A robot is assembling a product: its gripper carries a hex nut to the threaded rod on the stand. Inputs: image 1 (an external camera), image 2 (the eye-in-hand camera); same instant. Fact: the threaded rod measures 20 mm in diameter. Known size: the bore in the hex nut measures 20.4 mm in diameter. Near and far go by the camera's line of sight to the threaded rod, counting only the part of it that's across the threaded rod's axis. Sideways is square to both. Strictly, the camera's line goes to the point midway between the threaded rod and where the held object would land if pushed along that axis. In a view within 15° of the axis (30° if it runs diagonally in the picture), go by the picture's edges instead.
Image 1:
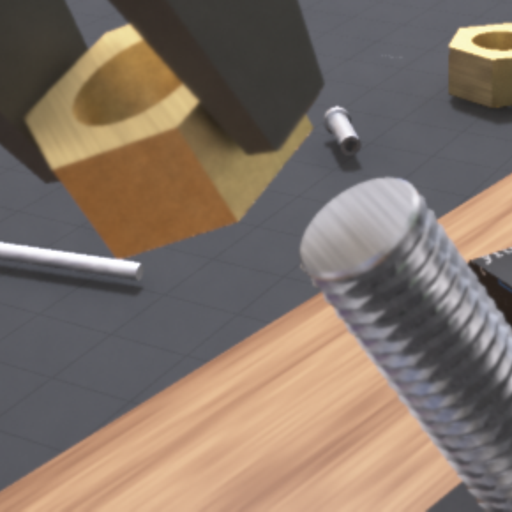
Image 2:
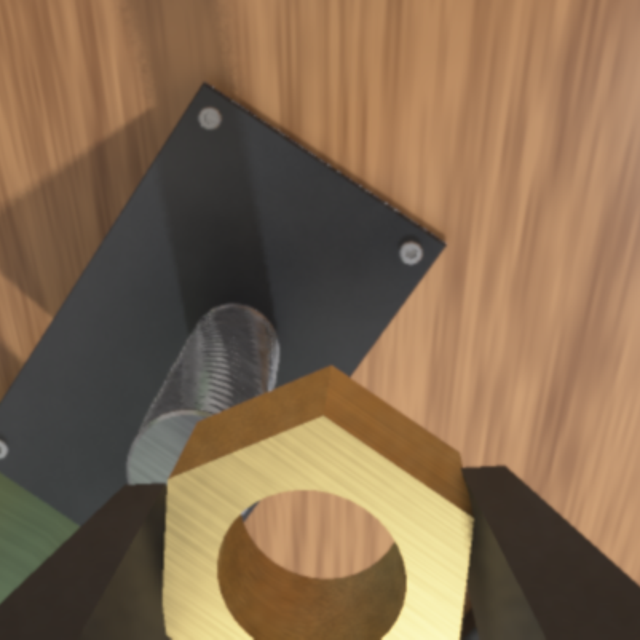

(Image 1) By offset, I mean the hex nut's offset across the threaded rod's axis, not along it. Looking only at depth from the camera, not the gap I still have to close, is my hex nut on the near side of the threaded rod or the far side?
It's on the far side.
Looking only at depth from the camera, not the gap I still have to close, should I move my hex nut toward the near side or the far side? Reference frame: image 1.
Toward the near side.
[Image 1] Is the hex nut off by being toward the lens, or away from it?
Away from the lens, 13 mm.
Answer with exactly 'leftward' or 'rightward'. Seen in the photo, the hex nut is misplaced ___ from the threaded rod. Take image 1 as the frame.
leftward
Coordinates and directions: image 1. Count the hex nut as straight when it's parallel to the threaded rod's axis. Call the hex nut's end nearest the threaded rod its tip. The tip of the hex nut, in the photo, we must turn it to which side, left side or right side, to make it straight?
right
